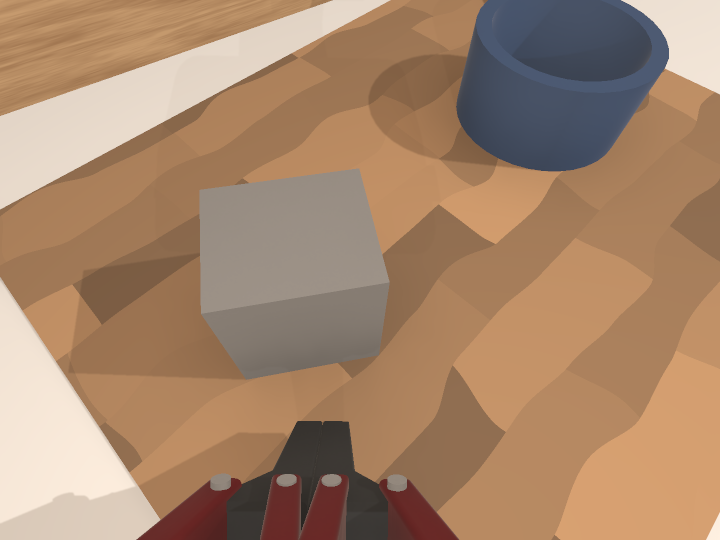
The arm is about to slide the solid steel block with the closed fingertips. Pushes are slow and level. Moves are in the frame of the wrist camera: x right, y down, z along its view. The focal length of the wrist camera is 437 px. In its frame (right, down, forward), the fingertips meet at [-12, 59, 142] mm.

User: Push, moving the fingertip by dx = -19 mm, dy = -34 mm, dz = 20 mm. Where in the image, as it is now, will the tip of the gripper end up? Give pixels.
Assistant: [277, 335]

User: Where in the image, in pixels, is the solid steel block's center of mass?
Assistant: [298, 281]

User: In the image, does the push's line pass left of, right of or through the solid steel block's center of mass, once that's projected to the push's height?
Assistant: Left of it

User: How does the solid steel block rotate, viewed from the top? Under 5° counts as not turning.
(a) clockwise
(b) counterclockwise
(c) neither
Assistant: a

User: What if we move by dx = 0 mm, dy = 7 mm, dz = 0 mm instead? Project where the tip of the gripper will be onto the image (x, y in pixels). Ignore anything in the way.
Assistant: [322, 472]
